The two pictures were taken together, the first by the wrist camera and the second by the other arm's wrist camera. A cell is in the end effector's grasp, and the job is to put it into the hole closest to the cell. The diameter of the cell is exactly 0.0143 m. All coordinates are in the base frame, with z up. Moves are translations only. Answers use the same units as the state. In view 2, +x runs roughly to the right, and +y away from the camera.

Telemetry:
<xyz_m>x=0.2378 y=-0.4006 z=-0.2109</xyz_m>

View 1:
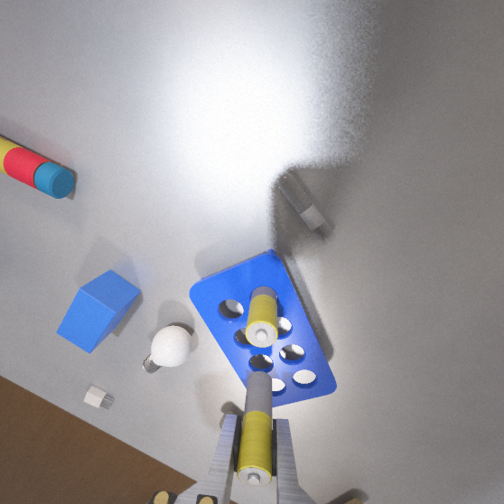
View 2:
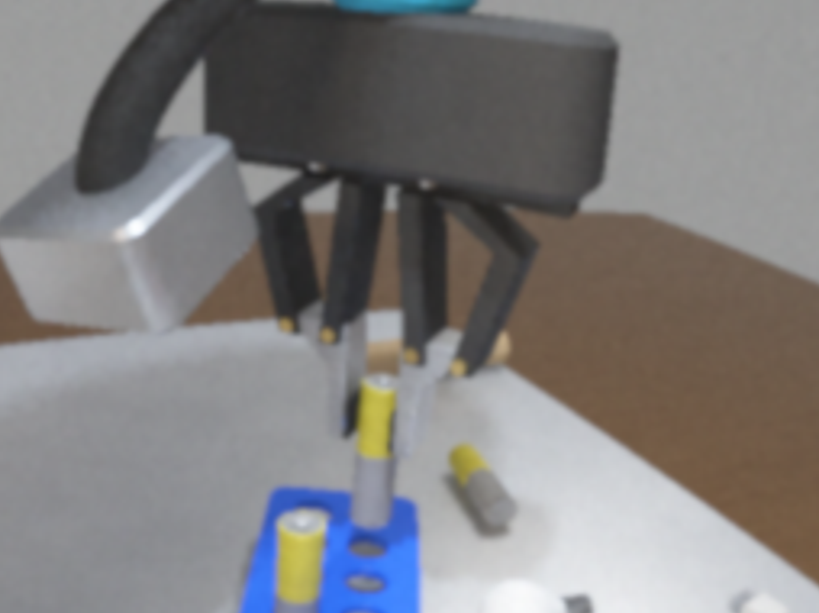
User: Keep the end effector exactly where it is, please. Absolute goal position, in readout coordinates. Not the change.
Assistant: x=0.2378 y=-0.4006 z=-0.2109
